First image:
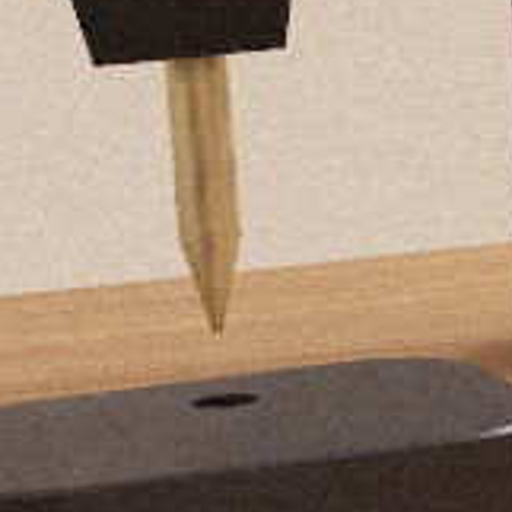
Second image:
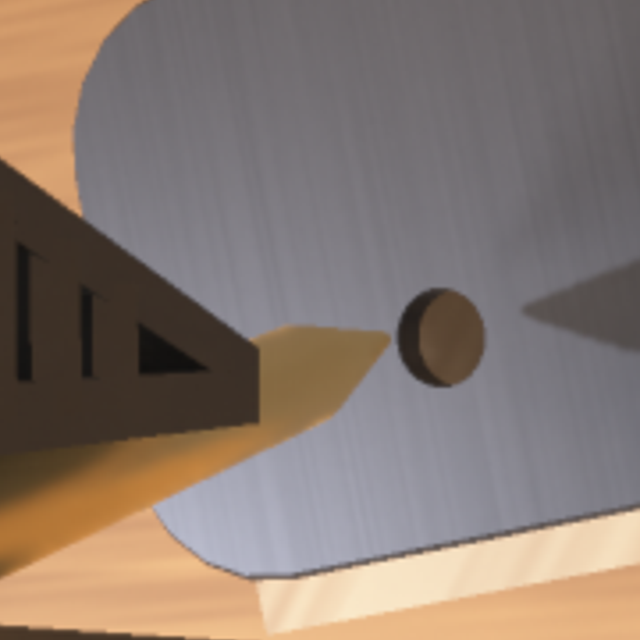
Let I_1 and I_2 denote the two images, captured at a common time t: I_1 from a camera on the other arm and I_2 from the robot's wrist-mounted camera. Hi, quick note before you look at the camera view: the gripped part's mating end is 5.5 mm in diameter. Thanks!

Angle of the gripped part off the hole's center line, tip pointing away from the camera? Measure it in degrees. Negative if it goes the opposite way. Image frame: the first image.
-13

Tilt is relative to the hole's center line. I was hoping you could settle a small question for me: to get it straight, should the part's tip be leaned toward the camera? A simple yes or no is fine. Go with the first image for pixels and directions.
No
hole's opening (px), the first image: [224, 401]
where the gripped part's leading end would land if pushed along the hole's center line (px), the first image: [224, 401]
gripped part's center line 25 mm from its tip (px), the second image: [85, 469]
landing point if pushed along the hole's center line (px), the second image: [441, 338]
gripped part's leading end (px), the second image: [385, 338]
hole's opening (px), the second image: [440, 337]
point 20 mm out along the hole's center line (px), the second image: [231, 340]
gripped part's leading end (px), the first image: [217, 332]
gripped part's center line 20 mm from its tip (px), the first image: [199, 103]
